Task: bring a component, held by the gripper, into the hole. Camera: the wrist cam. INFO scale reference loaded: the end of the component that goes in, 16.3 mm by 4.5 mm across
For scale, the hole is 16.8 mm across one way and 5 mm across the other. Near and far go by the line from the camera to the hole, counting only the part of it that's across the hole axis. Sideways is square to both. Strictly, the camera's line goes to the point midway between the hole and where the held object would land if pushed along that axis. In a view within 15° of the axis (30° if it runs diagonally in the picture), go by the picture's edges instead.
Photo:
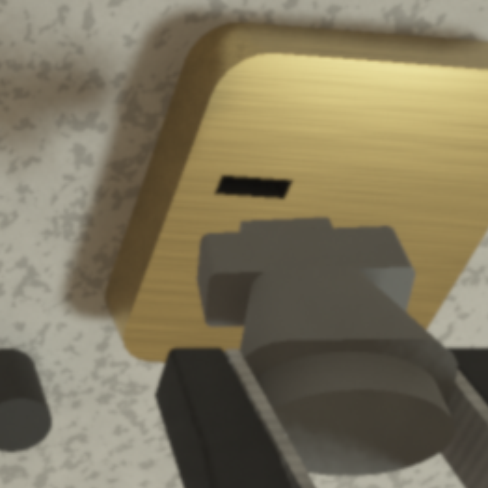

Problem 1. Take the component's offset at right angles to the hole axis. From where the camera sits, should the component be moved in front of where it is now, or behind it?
behind
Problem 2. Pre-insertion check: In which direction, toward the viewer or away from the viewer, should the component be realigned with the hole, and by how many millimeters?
Away from the viewer, 8.7 mm
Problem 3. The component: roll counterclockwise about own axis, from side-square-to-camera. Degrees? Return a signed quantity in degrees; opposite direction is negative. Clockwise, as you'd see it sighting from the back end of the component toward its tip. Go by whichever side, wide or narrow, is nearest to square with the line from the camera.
-21
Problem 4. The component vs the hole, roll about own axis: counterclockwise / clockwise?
counterclockwise
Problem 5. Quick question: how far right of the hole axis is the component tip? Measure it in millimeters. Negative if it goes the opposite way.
-0.4
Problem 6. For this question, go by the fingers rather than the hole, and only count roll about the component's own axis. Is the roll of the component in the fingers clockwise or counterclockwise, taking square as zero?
counterclockwise
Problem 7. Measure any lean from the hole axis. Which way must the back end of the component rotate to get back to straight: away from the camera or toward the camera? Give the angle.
Away from the camera, 9°
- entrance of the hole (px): (253, 187)
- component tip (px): (282, 228)
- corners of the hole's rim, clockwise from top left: (221, 174), (293, 179), (284, 199), (213, 194)
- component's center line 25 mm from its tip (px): (305, 296)
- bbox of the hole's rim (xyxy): [213, 174, 293, 199]
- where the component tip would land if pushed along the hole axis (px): (233, 163)
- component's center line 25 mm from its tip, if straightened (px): (335, 298)
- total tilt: 12 degrees
